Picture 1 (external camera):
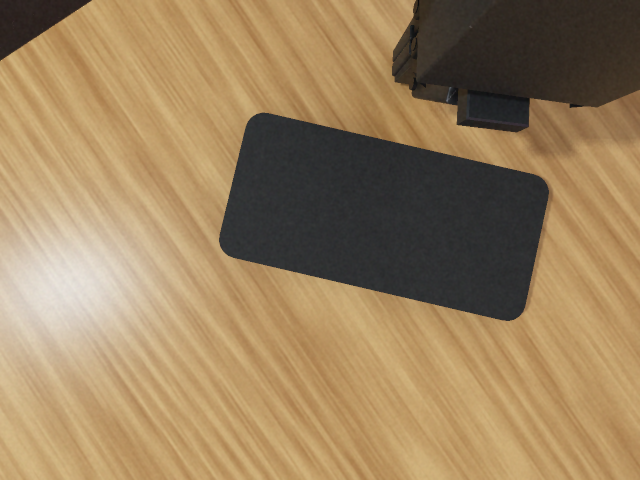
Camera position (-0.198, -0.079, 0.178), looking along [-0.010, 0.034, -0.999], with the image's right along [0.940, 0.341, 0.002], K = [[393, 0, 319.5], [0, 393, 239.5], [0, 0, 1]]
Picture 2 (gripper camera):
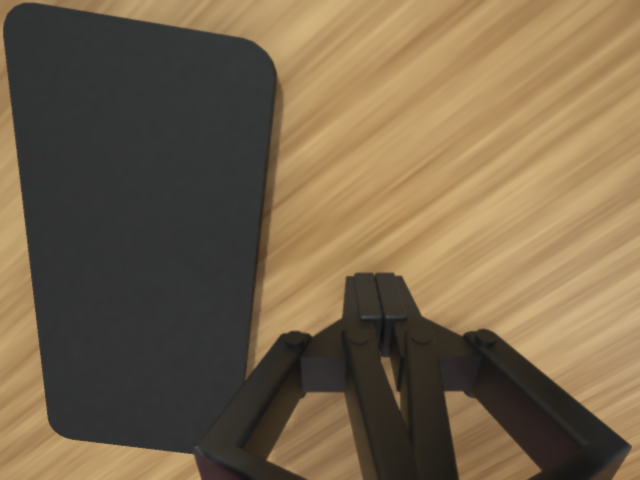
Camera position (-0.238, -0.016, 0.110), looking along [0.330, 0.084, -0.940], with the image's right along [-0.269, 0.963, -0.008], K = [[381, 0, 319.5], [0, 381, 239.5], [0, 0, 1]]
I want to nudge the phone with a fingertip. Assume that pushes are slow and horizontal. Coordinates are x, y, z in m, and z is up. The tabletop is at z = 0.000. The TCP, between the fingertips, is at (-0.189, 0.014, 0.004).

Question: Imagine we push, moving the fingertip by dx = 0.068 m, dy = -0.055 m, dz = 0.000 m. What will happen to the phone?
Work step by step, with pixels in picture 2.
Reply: The push goes from (373, 291) to (167, 418).
In picture 2, it goes mostly left.
The center of mass is at (147, 272).
The push's line passes below the center of mass.
Pushing left, below the center of mass, turns it clockwise.
Answer: It slides, and turns clockwise by about 25° (seen from above).

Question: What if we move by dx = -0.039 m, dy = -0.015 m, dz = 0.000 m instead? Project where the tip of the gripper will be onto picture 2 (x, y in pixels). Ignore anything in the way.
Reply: (367, 156)

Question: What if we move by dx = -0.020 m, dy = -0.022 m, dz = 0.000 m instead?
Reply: (321, 213)
